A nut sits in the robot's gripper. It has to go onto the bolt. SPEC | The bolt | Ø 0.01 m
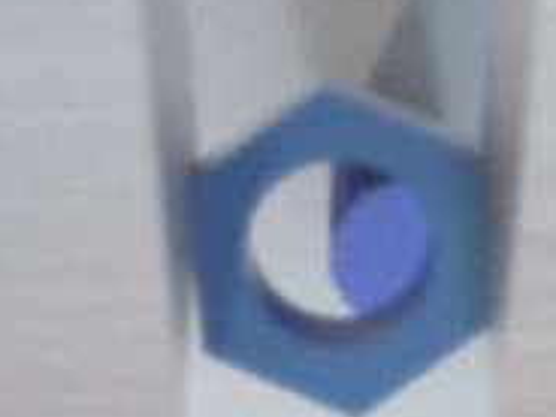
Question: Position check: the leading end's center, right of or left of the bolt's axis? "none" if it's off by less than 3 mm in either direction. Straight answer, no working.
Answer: Left
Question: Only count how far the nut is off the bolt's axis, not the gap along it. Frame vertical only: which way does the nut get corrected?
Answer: Toward the bottom
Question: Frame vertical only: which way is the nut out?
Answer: Toward the top
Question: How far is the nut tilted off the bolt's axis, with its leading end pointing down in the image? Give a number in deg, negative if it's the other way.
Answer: 0
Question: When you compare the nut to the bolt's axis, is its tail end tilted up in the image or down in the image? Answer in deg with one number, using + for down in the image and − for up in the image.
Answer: 0
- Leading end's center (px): (339, 229)
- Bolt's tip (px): (407, 256)
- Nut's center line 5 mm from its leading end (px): (339, 244)
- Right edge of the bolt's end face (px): (485, 256)
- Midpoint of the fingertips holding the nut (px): (339, 294)
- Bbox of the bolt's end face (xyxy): [330, 179, 485, 331]
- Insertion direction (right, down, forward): [0.00, -0.20, 0.98]
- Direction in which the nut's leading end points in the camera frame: [0.00, -0.20, 0.98]
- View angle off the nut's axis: 10 degrees
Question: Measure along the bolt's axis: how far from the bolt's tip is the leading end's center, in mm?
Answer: Unclear from nearly end-on: probably 6 to 21 mm. A side view would settle it.
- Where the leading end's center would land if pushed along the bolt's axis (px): (339, 205)
